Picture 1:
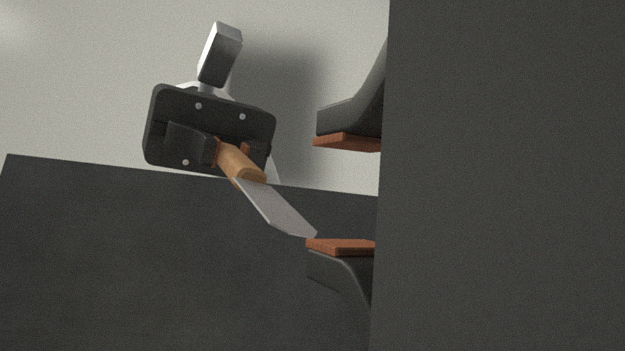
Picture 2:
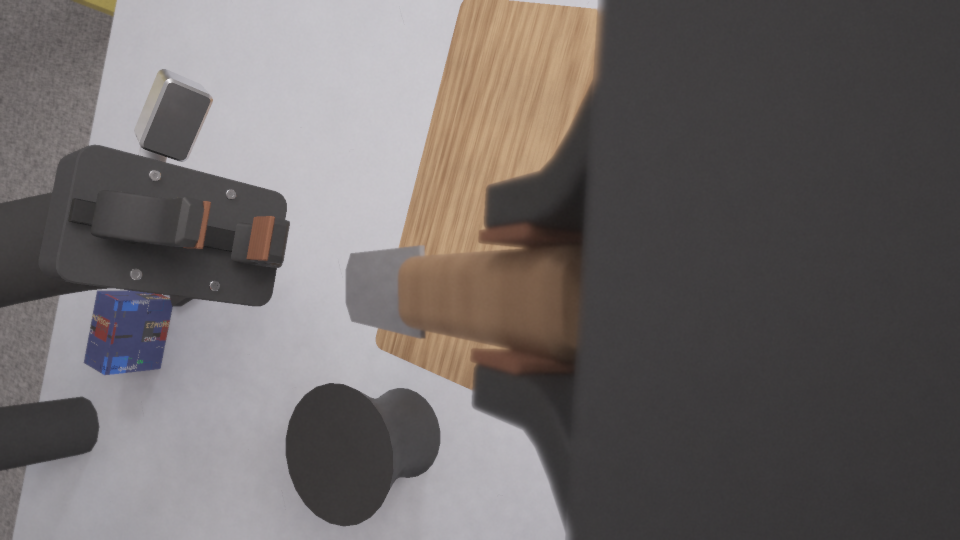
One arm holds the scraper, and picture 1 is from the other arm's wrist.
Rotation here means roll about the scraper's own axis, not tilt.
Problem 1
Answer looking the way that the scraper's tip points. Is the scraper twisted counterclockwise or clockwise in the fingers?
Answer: Counterclockwise

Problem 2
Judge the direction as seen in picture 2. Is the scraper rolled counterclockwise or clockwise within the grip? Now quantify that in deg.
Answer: Counterclockwise, 5 deg

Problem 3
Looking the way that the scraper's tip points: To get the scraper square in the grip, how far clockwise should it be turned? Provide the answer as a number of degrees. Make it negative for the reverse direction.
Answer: 5

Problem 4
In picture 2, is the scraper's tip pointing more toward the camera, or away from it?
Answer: Away
